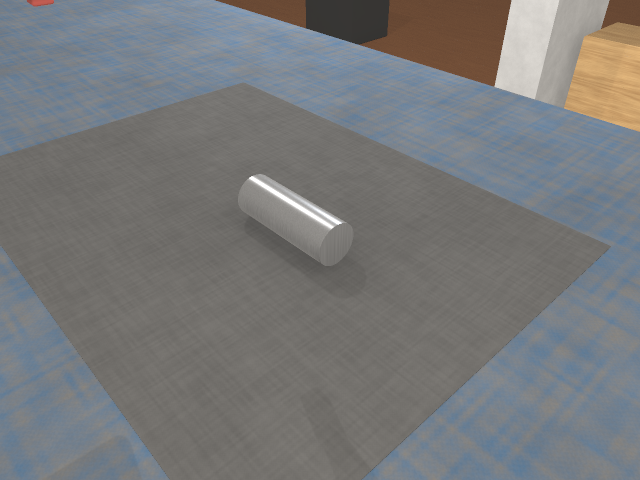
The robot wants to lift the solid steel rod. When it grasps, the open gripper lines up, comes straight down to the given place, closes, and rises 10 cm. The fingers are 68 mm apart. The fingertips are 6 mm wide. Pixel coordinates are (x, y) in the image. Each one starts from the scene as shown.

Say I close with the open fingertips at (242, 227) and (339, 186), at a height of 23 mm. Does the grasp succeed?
No

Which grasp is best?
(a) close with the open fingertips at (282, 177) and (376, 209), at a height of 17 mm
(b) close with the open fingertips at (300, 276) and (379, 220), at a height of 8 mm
(b)

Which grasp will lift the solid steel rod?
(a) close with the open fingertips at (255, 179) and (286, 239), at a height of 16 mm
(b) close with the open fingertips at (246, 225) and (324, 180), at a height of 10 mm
(b)

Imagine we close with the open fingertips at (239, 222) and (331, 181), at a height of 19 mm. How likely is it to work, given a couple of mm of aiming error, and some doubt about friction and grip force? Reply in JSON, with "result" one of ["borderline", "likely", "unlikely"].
{"result": "borderline"}

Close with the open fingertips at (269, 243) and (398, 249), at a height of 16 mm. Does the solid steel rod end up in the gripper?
No.

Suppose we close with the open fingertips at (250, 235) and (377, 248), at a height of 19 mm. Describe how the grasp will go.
It slips out as the fingers close.
